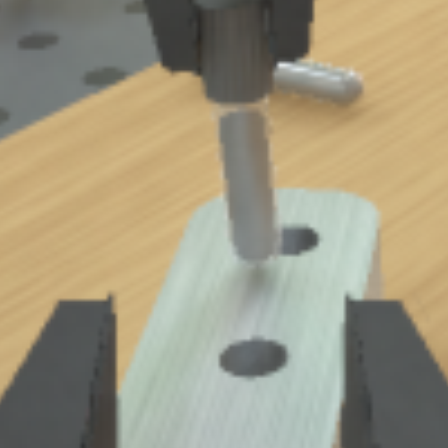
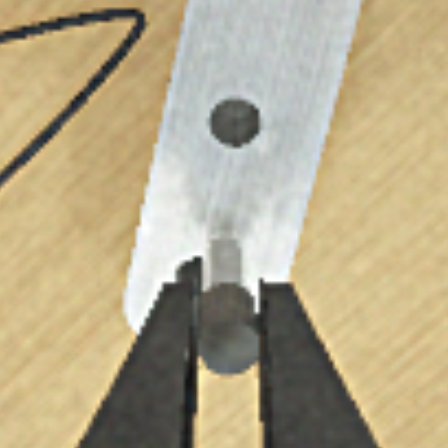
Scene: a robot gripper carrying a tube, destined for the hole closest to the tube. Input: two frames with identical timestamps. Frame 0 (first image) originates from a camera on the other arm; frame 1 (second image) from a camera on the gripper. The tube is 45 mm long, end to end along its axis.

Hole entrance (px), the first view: (289, 240)
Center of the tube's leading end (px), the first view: (257, 264)
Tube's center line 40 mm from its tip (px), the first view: (232, 26)
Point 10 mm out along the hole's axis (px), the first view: (284, 184)
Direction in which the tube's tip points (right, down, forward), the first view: [0.10, 0.87, 0.48]
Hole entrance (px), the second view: (197, 279)
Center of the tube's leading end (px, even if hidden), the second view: (225, 245)
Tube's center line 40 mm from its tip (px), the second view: (228, 334)
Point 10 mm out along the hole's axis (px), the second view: (196, 301)
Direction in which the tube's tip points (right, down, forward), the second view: [-0.01, -0.33, 0.94]
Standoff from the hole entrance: 0.7 mm
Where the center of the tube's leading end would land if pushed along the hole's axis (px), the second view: (225, 243)
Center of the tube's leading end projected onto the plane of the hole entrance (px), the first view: (257, 268)

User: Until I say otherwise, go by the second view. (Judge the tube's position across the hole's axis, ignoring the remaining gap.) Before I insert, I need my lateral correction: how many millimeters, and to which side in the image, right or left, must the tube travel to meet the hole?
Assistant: 5.2 mm, left

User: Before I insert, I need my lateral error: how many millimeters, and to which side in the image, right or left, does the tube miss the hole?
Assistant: 5.2 mm, right

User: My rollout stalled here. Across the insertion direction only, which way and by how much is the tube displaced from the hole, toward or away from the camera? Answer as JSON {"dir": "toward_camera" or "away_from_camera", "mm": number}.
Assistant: {"dir": "toward_camera", "mm": 8.1}

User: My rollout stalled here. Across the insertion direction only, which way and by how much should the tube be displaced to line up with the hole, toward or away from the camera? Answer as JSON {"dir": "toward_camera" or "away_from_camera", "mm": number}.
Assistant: {"dir": "away_from_camera", "mm": 8.1}
